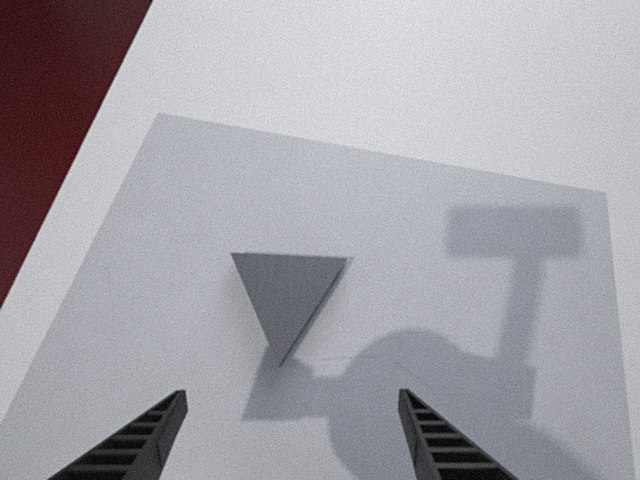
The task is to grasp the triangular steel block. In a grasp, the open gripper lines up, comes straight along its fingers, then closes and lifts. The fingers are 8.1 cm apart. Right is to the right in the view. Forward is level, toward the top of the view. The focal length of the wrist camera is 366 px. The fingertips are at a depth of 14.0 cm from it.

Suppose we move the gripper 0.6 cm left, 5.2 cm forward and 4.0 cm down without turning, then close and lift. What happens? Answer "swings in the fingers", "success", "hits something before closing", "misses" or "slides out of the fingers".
slides out of the fingers
